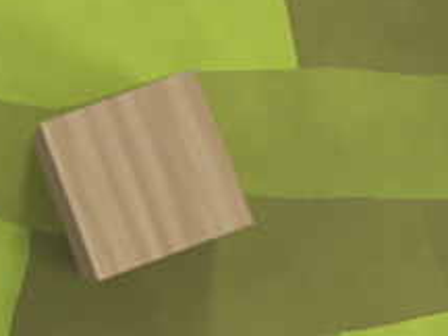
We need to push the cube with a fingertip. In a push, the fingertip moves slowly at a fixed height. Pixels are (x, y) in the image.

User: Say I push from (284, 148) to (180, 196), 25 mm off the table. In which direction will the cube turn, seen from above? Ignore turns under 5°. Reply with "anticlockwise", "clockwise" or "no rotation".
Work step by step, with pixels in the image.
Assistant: In the image, it goes mostly left.
The center of mass is at (134, 177).
The push's line passes below the center of mass.
Pushing left, below the center of mass, turns it clockwise.
Answer: clockwise
